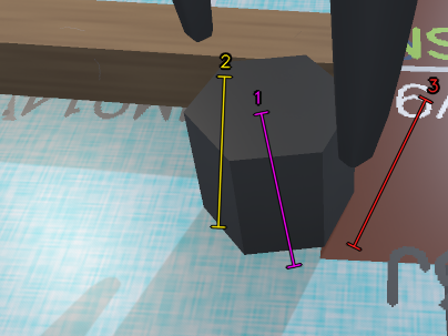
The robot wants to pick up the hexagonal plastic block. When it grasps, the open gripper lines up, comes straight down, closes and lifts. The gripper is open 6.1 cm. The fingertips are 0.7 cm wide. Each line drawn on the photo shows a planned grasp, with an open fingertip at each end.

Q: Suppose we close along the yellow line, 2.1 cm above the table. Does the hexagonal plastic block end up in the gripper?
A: No
